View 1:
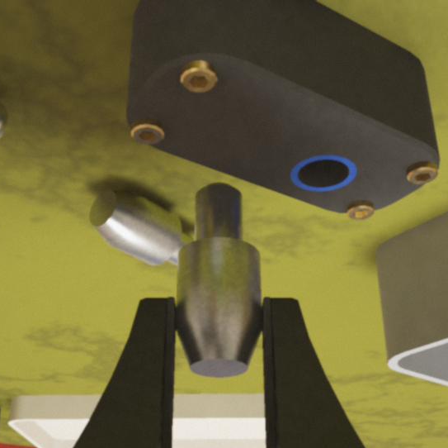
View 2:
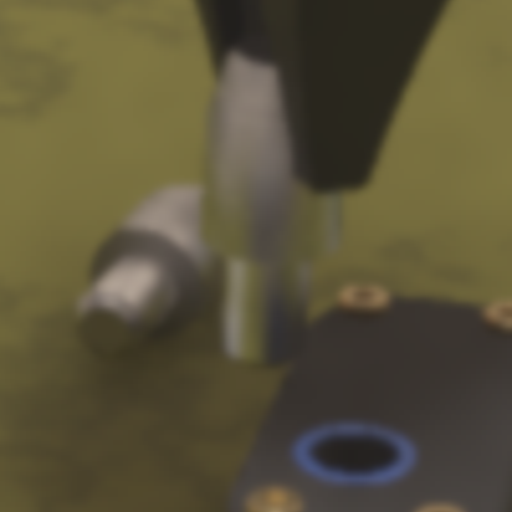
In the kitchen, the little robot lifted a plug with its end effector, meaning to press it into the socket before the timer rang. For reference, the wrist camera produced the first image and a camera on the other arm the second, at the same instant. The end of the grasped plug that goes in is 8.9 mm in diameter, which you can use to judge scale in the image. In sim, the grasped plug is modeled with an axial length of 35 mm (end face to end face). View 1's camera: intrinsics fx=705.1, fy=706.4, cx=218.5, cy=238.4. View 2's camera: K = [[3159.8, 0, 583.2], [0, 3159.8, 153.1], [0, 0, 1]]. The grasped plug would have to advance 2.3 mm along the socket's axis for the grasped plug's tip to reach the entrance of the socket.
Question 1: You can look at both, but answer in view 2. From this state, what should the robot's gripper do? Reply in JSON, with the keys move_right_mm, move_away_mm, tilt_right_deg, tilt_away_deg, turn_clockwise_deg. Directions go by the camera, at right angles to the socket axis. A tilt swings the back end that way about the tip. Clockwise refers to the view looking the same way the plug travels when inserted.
{"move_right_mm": 10.0, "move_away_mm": -17.1, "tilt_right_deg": -1, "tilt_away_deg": 0, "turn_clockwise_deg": 0}
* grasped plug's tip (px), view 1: [218, 191]
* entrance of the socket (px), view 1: [323, 173]
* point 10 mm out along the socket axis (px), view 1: [327, 220]
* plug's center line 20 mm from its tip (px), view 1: [218, 287]
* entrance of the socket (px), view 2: [354, 453]
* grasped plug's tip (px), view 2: [263, 355]
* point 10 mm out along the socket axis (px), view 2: [359, 366]
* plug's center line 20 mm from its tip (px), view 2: [273, 183]
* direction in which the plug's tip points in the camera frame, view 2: [-0.09, 0.92, 0.37]
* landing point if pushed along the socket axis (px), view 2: [262, 375]
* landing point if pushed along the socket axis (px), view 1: [218, 180]
